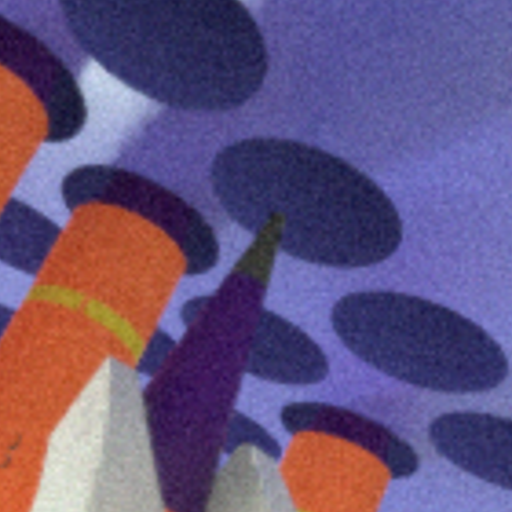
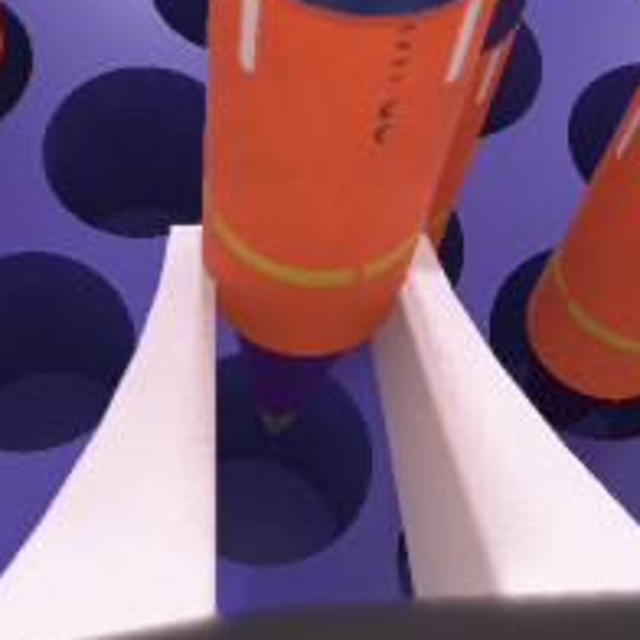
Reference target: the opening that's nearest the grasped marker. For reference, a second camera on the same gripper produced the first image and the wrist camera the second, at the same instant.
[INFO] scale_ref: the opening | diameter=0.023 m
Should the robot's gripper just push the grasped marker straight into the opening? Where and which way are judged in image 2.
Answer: Not yet. Move the grasped marker 2.8 mm nearer to the camera. Then slide it straight in.
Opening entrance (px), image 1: [303, 206]
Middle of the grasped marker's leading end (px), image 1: [279, 215]
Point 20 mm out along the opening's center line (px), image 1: [233, 353]
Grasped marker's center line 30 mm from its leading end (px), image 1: [171, 440]
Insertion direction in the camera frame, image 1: [0.43, -0.83, 0.35]
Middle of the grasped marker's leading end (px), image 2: [274, 426]
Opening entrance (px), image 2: [261, 454]
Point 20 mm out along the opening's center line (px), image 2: [273, 383]
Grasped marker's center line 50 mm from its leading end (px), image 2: [314, 194]
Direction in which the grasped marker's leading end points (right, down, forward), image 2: [-0.03, 0.48, 0.87]
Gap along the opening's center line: 1.1 mm
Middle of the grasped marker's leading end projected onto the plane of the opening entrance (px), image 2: [273, 430]
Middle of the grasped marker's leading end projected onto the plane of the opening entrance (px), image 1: [283, 208]
